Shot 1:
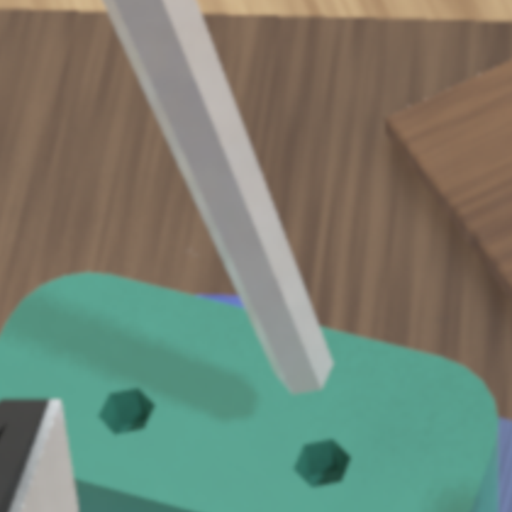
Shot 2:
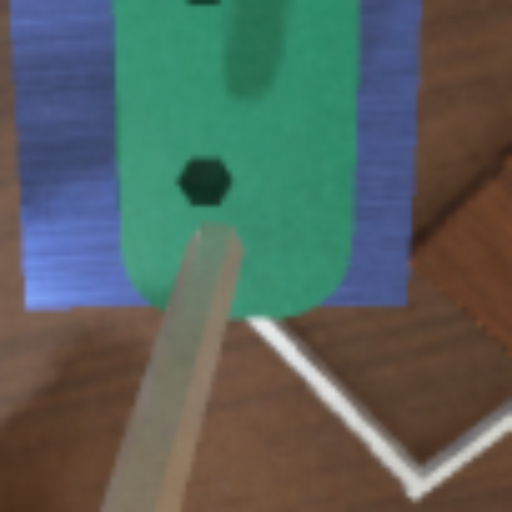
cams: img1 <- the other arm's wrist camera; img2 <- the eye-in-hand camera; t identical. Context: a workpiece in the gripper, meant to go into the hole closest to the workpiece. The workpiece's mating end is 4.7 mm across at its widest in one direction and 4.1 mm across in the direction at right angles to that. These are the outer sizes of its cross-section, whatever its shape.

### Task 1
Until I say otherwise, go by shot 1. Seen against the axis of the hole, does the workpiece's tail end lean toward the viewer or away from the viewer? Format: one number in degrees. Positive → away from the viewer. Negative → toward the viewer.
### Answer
-8.4

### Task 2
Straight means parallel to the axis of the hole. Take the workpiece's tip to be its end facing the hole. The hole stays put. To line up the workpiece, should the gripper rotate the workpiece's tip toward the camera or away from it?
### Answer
Rotate the tip 8.4° toward the camera.

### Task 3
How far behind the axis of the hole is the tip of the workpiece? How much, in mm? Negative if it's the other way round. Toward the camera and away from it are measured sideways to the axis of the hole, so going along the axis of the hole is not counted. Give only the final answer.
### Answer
0

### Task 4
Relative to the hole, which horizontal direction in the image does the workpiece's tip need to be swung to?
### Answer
Left

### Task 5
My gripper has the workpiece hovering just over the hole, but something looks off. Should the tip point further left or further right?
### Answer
Further left.

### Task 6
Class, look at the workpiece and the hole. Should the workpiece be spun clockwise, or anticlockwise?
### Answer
anticlockwise

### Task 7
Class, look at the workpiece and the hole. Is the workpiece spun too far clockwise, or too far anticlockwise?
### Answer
clockwise
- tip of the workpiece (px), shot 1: [304, 370]
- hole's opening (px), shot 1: [322, 462]
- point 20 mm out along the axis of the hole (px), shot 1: [297, 333]
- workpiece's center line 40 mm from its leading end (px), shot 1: [185, 86]
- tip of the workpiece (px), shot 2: [216, 244]
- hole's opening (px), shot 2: [205, 181]
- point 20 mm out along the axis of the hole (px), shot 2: [220, 270]
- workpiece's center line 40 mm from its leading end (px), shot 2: [146, 489]
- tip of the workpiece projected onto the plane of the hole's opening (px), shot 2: [205, 181]
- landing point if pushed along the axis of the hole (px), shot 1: [322, 462]
